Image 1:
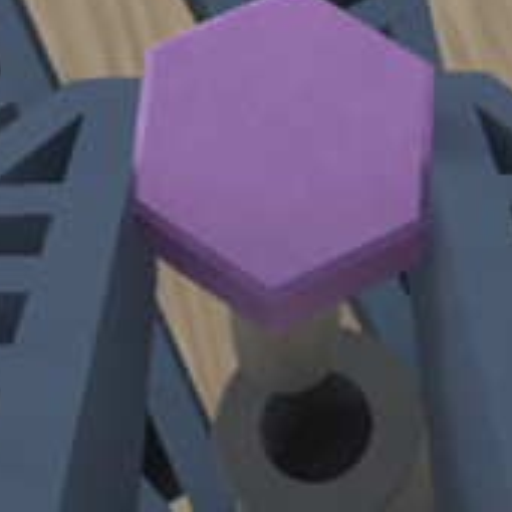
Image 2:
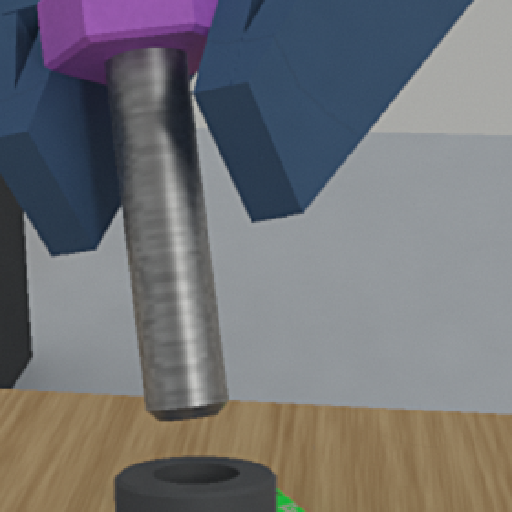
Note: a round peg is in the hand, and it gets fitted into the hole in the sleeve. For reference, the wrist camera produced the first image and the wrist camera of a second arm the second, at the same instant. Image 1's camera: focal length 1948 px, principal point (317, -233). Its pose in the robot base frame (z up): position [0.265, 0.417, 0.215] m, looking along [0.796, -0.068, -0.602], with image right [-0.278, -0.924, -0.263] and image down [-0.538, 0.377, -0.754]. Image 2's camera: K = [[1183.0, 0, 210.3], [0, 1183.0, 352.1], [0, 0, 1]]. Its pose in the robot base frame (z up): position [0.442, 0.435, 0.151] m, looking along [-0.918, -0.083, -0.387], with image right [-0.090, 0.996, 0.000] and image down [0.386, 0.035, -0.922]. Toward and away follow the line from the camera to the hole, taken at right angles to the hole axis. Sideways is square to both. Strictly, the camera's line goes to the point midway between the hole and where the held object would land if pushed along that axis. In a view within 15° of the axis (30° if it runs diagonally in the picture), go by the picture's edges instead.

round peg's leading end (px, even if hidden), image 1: (286, 343)
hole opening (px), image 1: (316, 425)
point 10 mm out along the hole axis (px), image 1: (292, 373)
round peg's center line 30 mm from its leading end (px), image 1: (284, 185)
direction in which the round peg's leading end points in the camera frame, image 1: [-0.01, 0.54, 0.84]
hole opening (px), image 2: (195, 473)
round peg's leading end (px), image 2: (188, 418)
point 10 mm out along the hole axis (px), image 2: (194, 364)
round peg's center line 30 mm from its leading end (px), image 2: (147, 75)
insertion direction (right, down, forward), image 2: [0.01, 0.99, 0.13]
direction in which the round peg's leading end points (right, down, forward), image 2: [0.12, 0.99, -0.01]
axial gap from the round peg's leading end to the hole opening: 6 mm
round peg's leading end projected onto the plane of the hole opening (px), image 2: (189, 483)
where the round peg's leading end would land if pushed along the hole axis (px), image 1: (299, 374)
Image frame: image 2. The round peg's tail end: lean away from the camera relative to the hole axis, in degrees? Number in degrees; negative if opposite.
+8.5
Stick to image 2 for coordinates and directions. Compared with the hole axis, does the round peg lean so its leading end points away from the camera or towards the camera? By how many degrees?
towards, 8.5°
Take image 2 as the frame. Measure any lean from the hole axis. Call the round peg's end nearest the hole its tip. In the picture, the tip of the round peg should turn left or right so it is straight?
left
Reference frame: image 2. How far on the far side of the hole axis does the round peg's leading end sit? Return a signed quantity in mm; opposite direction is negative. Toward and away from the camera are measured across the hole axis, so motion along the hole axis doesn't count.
-4
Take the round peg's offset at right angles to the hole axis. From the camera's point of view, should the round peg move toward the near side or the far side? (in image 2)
Toward the far side.
